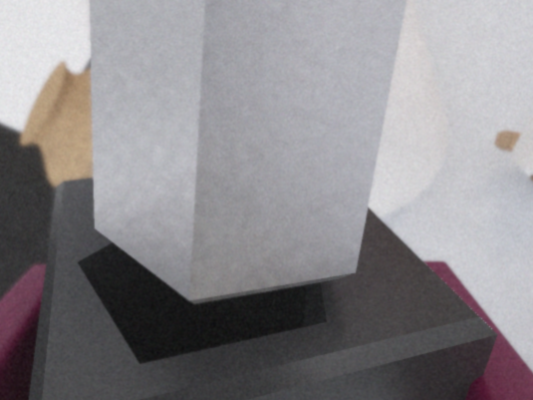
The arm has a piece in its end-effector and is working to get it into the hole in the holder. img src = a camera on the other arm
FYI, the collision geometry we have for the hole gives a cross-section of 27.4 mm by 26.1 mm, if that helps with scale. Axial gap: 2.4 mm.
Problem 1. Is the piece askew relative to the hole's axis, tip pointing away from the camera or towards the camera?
towards
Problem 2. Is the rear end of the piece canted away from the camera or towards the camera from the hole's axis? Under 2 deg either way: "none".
away
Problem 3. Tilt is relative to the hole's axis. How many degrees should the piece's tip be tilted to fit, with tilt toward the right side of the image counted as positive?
5.8°
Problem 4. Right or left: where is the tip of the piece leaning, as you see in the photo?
left
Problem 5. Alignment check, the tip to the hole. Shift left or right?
left
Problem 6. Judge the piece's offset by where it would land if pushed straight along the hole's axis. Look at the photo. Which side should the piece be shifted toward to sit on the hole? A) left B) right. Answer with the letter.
A
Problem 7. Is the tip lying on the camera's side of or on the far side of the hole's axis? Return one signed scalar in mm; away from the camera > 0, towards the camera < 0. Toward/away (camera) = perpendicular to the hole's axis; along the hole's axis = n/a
0.3
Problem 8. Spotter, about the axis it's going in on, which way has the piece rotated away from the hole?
Counterclockwise
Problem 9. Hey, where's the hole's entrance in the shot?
[210, 264]
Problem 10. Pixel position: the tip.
[229, 242]
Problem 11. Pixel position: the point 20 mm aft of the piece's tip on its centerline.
[245, 46]
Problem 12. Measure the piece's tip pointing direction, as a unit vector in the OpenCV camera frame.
[-0.10, 0.93, 0.34]
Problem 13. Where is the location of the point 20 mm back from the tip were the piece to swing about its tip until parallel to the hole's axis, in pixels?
[224, 50]
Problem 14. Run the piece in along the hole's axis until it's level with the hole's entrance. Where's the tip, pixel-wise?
[230, 261]
